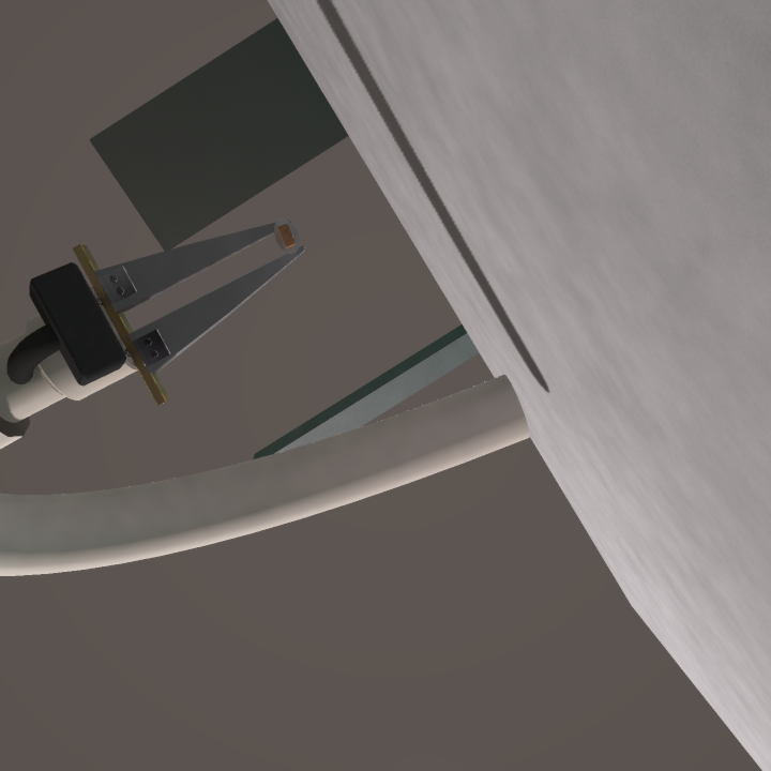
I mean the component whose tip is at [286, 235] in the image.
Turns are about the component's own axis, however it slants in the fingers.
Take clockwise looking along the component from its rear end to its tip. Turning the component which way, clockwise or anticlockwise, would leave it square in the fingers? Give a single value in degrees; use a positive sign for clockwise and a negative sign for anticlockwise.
5
